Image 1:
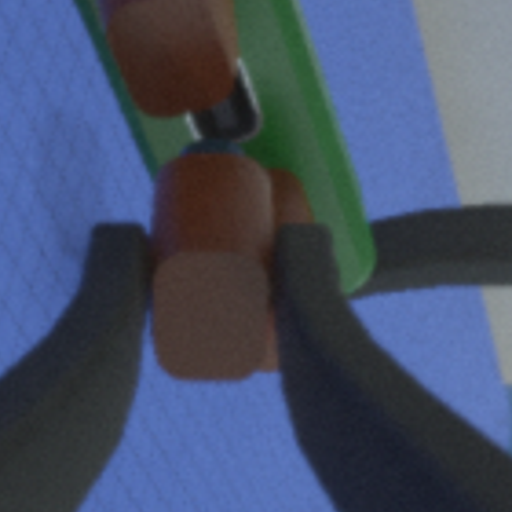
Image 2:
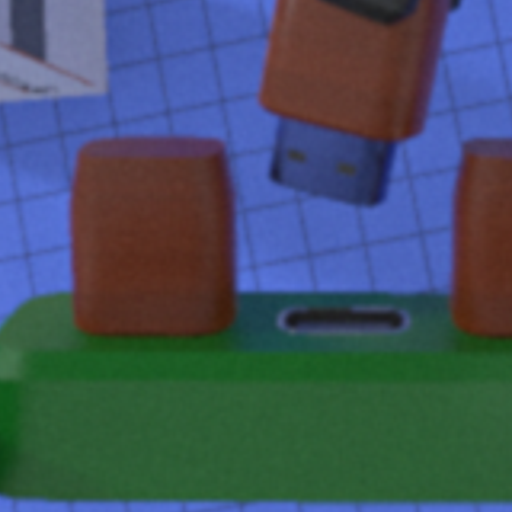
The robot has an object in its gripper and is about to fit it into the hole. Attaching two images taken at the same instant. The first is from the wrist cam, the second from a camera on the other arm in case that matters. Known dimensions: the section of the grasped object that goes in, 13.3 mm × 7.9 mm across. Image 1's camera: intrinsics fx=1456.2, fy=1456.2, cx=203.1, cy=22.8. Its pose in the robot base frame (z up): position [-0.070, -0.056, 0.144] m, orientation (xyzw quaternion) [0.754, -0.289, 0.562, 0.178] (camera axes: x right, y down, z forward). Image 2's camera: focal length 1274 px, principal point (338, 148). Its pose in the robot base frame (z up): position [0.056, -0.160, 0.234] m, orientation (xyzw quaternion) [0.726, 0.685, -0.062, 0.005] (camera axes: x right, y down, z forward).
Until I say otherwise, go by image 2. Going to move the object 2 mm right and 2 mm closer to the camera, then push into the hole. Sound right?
Not yet. Tilt the object's tail end 11° left, pivoting on its tip. Roll it 18° counterclockwise, as seen from its tail end. Then make that move, and push it straight in.
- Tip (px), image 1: (211, 187)
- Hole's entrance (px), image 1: (218, 100)
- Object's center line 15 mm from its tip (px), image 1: (211, 252)
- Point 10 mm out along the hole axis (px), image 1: (222, 147)
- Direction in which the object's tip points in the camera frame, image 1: [0.01, -0.37, 0.93]
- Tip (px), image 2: (326, 190)
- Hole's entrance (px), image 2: (343, 319)
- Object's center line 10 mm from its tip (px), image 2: (343, 104)
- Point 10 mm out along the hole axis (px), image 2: (343, 234)
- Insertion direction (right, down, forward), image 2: [0.00, 0.98, 0.19]
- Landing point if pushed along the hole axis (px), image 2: (327, 313)
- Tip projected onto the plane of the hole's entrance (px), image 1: (206, 116)

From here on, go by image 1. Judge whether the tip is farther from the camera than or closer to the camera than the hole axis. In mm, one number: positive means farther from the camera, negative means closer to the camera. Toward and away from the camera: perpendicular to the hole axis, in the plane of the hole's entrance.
+2

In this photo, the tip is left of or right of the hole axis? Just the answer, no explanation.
Left
